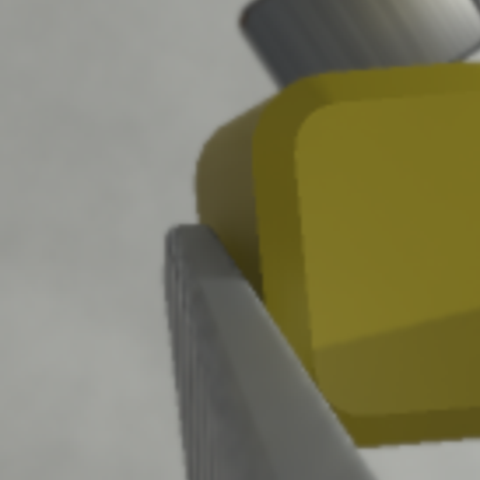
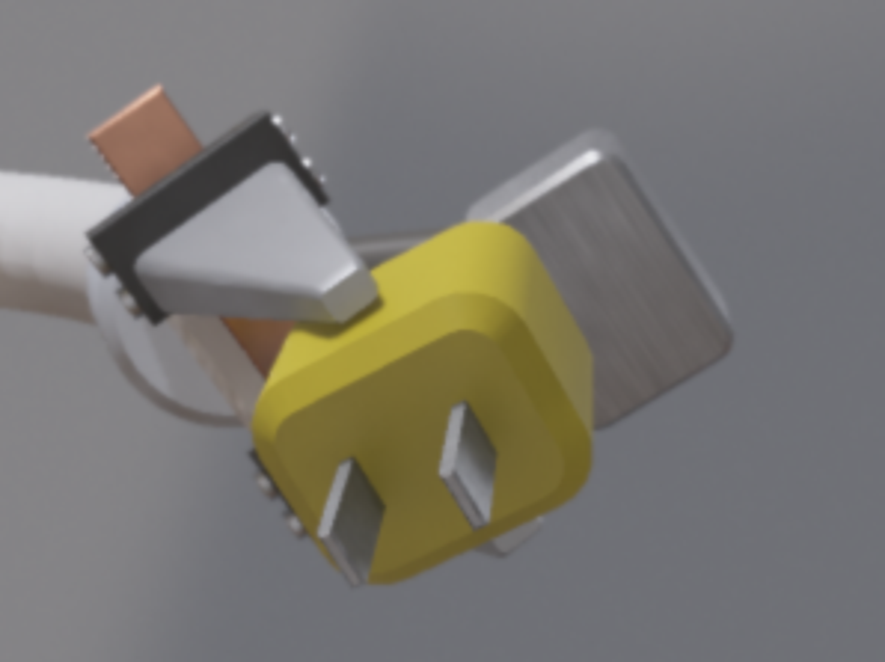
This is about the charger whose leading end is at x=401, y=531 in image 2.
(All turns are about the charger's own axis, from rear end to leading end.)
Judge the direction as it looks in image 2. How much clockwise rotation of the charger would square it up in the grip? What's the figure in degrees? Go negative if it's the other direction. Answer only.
-5
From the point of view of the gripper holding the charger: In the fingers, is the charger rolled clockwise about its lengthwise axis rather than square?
no
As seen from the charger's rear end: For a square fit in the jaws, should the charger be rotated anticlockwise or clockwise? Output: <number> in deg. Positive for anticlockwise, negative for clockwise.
-5
